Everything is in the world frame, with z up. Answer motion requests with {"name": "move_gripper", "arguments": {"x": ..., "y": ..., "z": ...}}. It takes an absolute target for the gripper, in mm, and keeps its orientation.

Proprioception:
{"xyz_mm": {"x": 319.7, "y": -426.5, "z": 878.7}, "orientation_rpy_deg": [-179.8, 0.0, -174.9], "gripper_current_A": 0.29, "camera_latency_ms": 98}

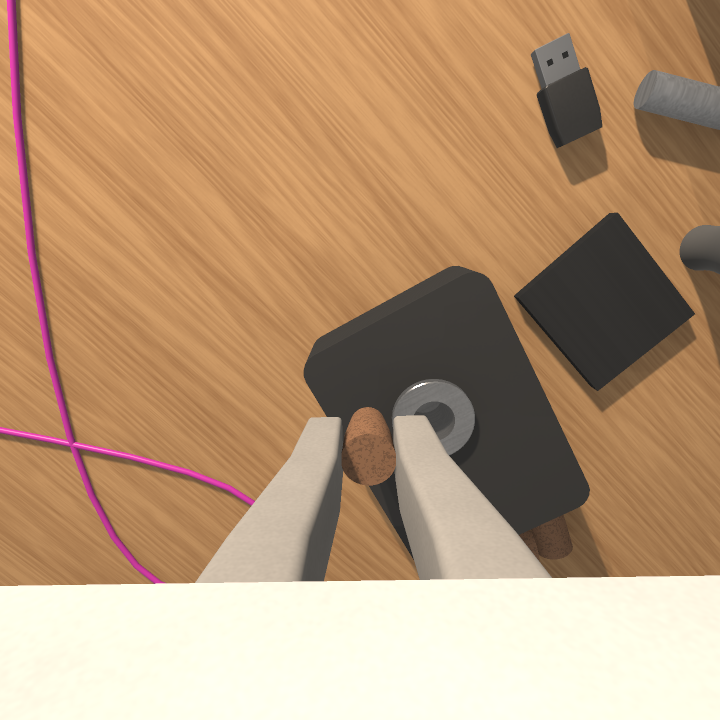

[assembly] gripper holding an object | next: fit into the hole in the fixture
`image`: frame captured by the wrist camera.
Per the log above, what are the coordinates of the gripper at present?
{"x": 319.7, "y": -426.5, "z": 878.7}

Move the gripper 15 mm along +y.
{"name": "move_gripper", "arguments": {"x": 319.7, "y": -411.5, "z": 878.7}}
